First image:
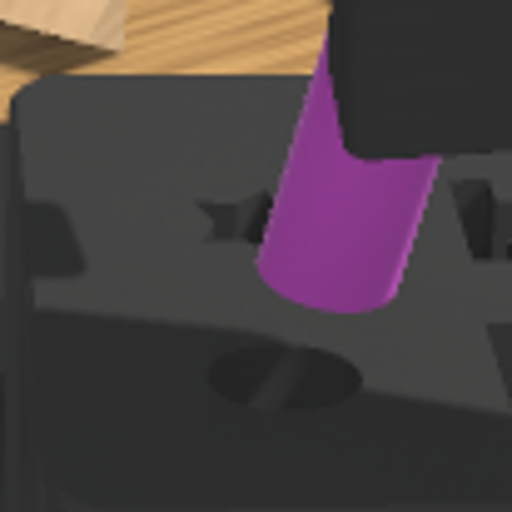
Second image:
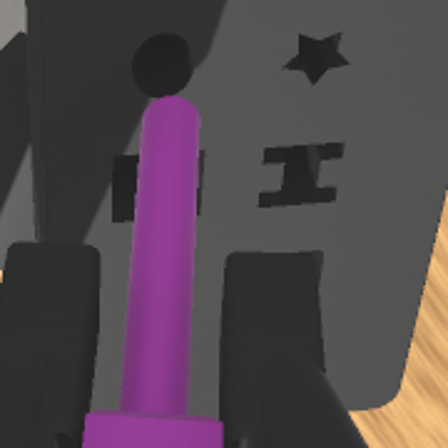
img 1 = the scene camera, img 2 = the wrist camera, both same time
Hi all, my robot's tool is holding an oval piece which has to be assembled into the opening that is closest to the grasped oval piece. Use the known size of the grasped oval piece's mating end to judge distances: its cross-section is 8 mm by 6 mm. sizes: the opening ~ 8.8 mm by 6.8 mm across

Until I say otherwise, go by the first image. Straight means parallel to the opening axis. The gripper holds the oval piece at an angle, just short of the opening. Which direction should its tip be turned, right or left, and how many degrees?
Right, 11 degrees
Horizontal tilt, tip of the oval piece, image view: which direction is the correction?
Right
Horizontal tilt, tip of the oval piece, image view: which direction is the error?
Left
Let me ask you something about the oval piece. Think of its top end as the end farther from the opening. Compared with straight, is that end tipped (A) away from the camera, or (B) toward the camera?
B
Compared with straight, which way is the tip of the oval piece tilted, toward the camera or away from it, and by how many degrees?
Away from the camera, 9°
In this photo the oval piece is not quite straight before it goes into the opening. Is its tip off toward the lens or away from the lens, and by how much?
Away from the lens, 9°
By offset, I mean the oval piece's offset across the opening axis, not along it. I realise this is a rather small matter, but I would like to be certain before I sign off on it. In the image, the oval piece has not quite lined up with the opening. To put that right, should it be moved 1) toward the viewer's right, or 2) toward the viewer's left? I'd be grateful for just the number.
2
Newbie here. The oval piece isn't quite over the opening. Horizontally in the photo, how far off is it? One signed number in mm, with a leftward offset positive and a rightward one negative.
-2 mm
